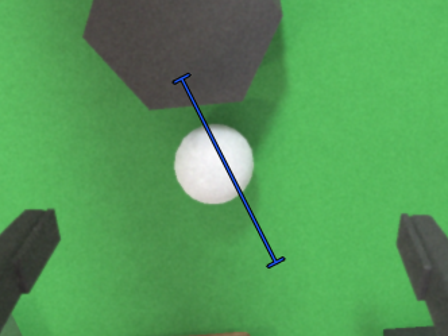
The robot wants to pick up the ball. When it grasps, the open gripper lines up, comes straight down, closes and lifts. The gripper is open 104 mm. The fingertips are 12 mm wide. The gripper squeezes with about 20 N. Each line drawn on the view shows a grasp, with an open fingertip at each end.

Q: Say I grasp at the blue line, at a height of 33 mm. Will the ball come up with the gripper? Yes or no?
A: No
